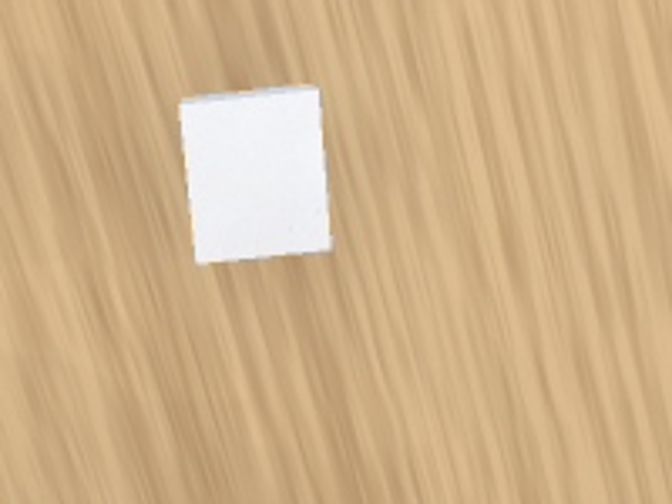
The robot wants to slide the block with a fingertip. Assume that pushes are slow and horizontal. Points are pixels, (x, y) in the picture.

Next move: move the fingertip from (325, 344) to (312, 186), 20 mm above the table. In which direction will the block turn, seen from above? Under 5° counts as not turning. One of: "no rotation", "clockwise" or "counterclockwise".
counterclockwise
